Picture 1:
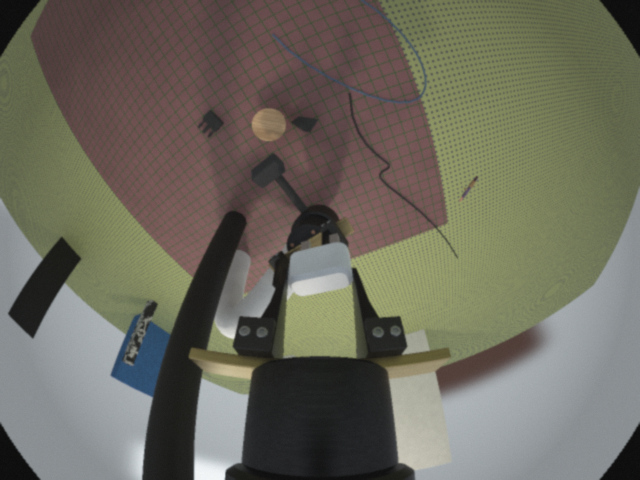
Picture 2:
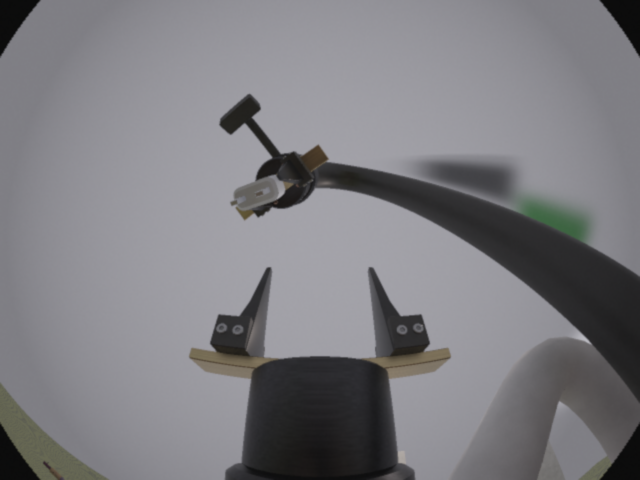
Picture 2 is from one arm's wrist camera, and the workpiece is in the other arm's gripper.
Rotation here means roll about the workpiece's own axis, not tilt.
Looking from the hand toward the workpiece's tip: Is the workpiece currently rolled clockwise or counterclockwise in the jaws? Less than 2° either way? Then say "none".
counterclockwise
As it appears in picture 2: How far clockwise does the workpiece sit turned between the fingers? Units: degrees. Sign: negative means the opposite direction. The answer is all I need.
18
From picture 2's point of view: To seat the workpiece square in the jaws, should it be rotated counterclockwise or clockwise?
counterclockwise
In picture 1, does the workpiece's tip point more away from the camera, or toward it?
away
